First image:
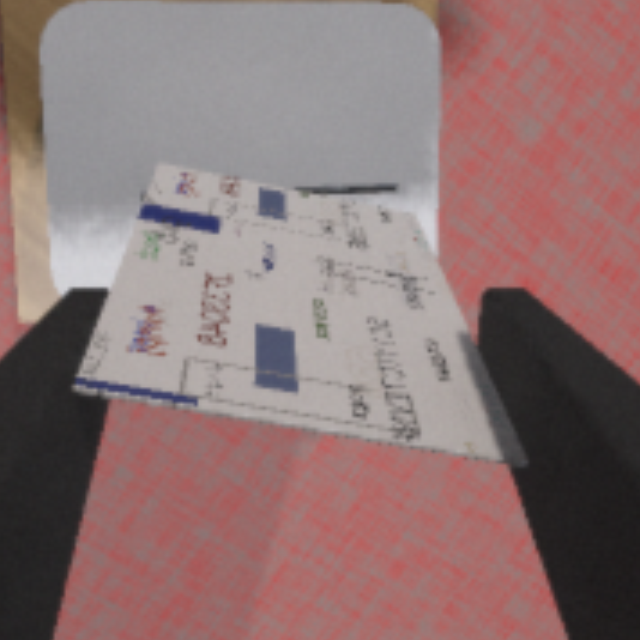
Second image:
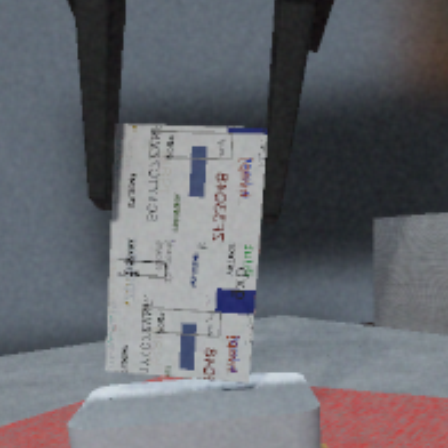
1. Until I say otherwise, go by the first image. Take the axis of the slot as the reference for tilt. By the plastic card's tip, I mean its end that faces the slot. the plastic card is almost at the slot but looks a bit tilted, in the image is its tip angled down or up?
its tip is angled up.
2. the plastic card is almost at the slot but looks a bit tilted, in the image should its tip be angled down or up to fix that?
its tip should be angled down.
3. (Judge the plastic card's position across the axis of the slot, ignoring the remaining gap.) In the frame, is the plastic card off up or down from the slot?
up
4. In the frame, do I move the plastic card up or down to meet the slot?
down
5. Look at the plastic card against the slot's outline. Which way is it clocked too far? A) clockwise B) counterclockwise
A
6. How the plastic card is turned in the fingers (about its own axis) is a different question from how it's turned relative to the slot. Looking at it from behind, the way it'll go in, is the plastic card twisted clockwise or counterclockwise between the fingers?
clockwise
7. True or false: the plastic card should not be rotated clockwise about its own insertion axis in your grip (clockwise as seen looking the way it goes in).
True
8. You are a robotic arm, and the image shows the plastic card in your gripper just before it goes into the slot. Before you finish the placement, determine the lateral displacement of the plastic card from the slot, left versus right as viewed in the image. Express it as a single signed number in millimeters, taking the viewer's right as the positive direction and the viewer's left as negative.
+2.3 mm
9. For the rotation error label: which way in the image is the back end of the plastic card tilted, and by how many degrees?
Left, 9°
